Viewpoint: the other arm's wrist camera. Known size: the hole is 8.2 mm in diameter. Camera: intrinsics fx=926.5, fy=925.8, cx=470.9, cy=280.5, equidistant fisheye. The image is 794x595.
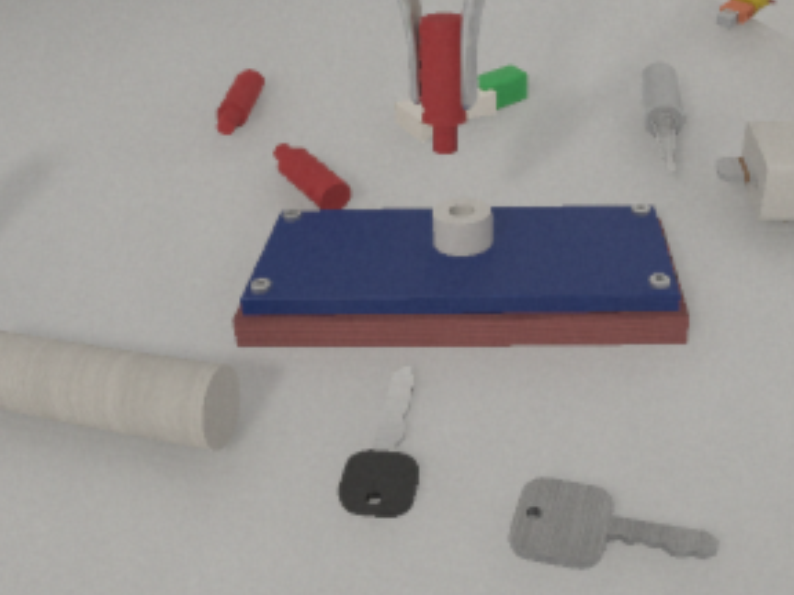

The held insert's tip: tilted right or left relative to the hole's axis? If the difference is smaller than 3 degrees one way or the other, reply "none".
none
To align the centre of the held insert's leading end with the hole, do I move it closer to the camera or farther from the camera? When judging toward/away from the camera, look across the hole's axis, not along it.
Closer
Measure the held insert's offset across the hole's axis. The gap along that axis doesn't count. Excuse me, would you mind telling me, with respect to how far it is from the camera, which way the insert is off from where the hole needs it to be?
Too far from the camera
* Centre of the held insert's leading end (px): [445, 150]
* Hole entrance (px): [461, 210]
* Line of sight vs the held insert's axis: 67 degrees
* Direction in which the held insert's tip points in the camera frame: [0.01, 0.85, 0.52]
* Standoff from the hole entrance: 18.3 mm
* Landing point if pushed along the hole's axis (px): [448, 203]
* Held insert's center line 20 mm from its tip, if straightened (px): [442, 88]
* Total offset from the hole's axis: 6.7 mm
